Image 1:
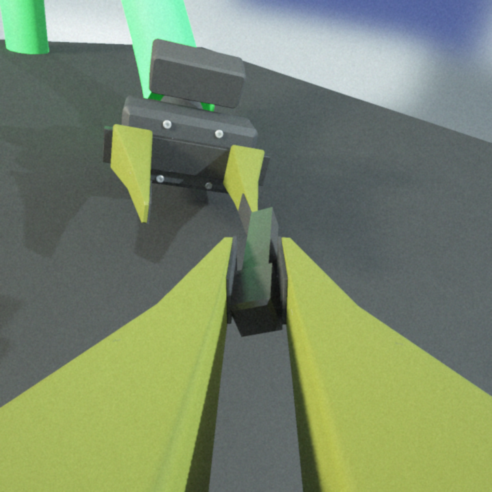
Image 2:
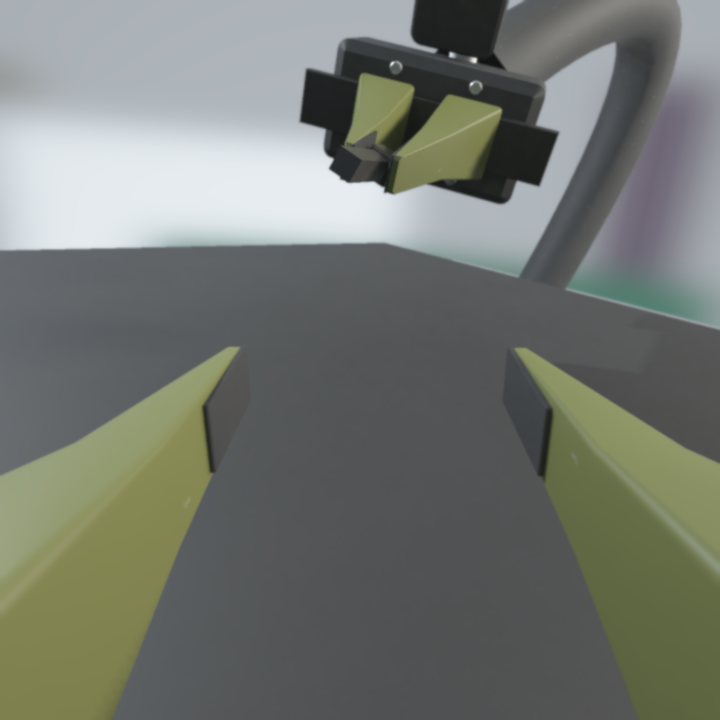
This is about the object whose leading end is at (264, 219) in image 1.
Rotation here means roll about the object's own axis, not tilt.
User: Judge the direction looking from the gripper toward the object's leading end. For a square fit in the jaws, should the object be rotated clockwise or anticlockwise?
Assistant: Clockwise
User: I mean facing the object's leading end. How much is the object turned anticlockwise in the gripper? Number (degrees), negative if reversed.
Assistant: -18
